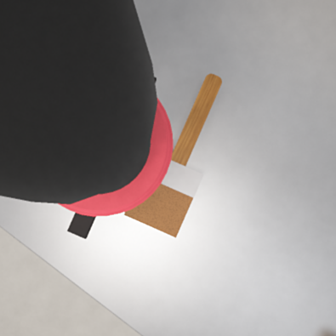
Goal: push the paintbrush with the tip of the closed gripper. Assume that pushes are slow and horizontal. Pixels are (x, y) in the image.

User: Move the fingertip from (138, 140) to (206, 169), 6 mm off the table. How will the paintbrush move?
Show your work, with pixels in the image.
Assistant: In the image, it goes mostly right.
The center of mass is at (174, 168).
The push's line passes above the center of mass.
Pushing right, above the center of mass, turns it clockwise.
Answer: It slides, and turns clockwise by about 30° (seen from above).
